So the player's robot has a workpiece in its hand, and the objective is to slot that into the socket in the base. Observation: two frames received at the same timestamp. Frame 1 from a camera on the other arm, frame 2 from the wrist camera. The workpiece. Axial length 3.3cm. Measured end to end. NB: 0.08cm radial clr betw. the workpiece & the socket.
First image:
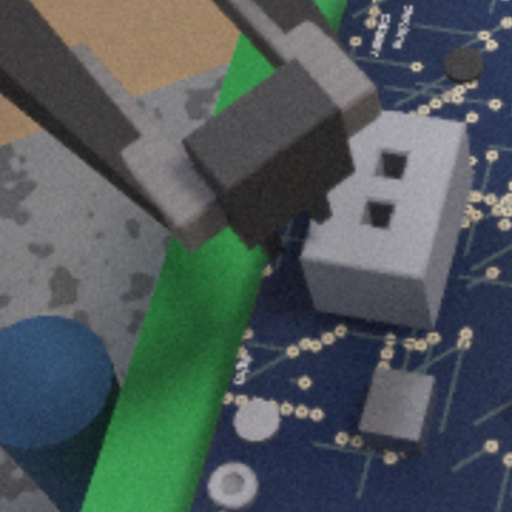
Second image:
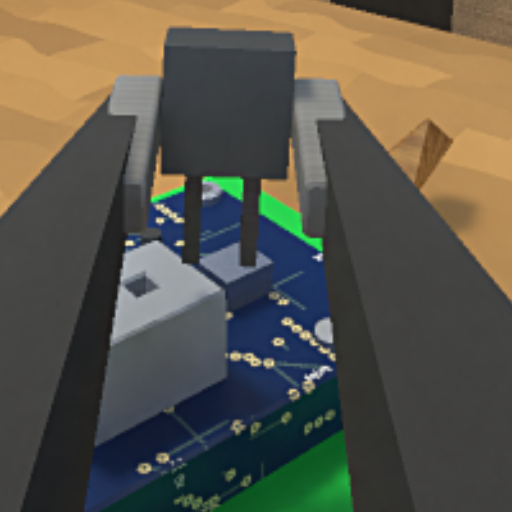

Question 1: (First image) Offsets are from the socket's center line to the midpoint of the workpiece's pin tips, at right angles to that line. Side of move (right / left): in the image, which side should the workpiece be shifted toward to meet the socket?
Right
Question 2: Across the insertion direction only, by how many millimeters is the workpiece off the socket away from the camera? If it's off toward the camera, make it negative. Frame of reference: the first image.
-6.5 mm
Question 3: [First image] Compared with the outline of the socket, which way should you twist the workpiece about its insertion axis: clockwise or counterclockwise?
Twist it counterclockwise.
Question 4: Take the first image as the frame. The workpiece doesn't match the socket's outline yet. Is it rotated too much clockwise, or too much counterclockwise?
It's rotated too much clockwise.
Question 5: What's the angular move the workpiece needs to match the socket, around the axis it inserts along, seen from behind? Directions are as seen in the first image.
38 degrees counterclockwise
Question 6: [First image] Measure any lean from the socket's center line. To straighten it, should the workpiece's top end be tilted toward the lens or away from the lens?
Away from the lens, 7 degrees.
